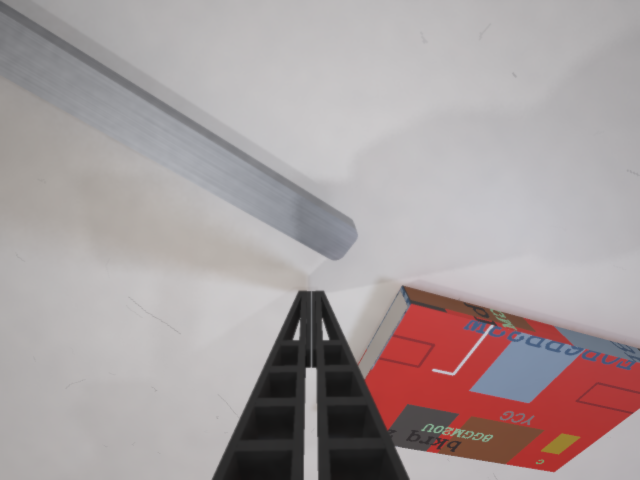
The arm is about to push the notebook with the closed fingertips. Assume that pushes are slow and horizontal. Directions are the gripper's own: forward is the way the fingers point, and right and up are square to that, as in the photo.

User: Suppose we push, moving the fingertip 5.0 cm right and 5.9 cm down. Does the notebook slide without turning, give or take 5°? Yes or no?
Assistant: No

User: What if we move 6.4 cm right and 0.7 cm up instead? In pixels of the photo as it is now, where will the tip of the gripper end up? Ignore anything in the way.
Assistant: (478, 283)

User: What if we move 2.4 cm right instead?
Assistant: (373, 298)
